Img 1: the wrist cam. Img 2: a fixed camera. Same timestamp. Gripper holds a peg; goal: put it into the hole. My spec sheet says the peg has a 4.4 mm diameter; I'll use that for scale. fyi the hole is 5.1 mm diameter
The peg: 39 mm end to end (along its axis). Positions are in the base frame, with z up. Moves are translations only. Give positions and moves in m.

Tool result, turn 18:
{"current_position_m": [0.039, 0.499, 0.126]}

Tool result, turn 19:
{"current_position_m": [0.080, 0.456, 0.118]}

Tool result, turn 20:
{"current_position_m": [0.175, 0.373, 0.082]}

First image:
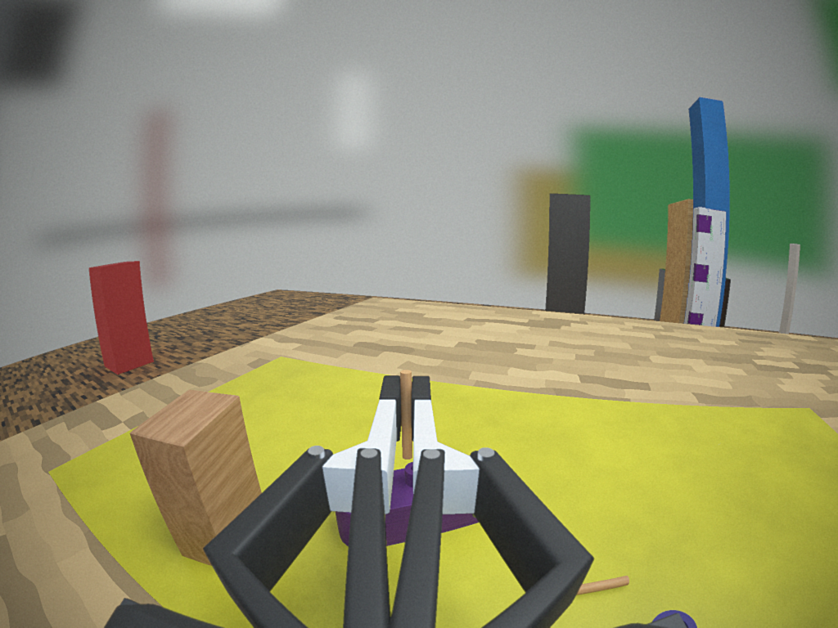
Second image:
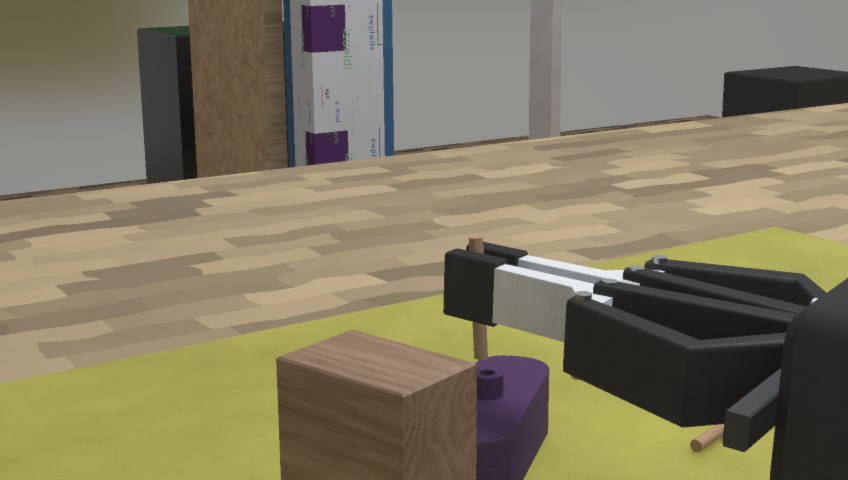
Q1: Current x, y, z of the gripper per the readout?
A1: [0.175, 0.373, 0.082]
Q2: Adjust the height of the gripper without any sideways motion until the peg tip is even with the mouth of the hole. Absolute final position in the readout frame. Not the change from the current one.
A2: [0.175, 0.373, 0.076]
